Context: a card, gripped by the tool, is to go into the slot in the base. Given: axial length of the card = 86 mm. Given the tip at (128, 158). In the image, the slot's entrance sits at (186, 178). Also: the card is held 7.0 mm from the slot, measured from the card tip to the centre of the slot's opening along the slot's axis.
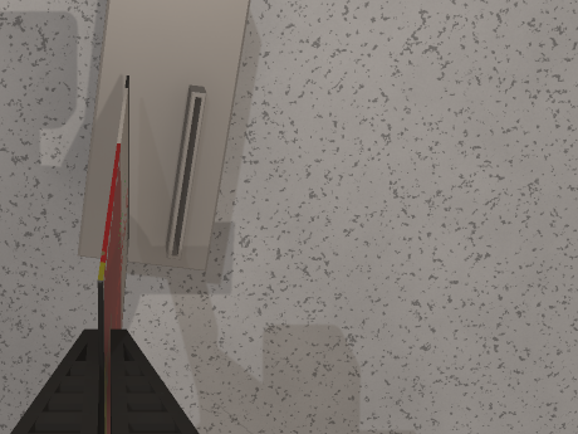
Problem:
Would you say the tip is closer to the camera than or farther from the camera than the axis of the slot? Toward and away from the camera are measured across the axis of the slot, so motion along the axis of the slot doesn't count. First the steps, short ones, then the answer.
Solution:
Tip at (128, 158), slot at (186, 178)
Gap along the axis ≈ 7.0 mm
Pushed straight in, it lands at (127, 147)
Its miss has a component of 37.1 px closer to the camera
Scale that way ≈ 2.93 px/mm
Offset = 37.1 / 2.93 = 12.7 mm
Answer: Closer
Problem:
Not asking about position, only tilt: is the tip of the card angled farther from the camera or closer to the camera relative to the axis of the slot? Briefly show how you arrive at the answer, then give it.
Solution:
If it were straight, the card would be seen about 27° from end-on
It's seen about 30° from end-on
Its back end leans 30 - 27 = 3° farther from the camera, so its tip points closer to the camera
Answer: Closer
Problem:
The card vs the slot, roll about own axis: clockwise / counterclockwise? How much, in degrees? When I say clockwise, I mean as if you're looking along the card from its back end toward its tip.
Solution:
7 degrees counterclockwise
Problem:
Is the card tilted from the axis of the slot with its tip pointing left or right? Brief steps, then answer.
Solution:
Tip at (128, 158)
50 mm back along its center line: (116, 271)
If it were straight, that would be at (130, 262)
The difference has a component of 15.2 px left
At about 4.44 px/mm, that's 15.2 / 4.44 = 3.4 mm
Its back end leans asin(3.4 / 50) = 4° that way, so its tip points right
Answer: Right
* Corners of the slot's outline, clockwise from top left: (195, 97), (201, 98), (177, 255), (171, 254)
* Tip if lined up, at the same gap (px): (188, 190)
